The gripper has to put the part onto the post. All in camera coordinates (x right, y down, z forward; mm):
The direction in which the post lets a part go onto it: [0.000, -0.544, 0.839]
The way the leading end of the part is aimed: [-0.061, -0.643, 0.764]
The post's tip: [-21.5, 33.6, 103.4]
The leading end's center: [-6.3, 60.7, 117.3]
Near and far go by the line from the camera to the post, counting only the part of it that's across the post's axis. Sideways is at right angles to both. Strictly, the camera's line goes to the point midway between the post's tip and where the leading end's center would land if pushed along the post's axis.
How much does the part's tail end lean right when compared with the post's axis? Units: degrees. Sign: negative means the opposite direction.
+4
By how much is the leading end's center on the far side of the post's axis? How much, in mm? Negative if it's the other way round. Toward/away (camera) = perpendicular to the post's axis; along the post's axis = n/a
+28
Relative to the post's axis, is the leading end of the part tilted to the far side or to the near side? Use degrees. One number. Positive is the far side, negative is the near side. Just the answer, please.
-7
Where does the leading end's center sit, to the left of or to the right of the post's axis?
right
